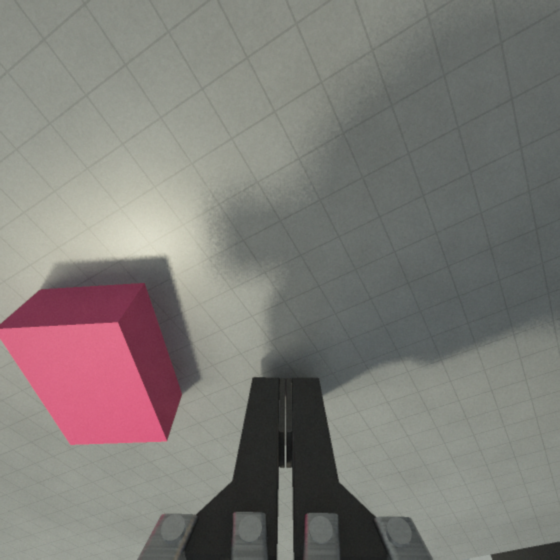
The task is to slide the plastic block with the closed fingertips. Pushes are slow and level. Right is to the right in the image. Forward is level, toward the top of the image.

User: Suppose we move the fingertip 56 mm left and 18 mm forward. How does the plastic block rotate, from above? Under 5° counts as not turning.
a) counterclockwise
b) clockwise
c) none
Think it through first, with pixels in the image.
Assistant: The push goes from [285, 396] to [92, 351].
In the image, it goes mostly left.
The center of mass is at [105, 368]. Projected to the push's height, it's at [110, 359].
The push's line passes through the center of mass.
Pushing left, through the center of mass, slides it with almost no turn.
Answer: c
